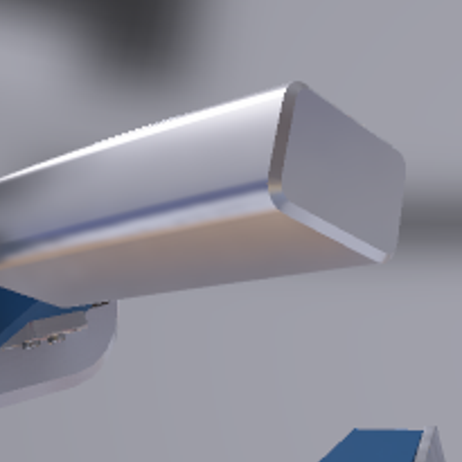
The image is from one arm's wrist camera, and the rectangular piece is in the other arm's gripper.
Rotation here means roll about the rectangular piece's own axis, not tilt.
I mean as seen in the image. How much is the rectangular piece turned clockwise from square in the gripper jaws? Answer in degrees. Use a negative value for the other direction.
24

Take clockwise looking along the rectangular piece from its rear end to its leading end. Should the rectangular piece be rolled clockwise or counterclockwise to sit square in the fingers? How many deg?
24° clockwise

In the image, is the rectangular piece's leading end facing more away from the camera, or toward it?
toward
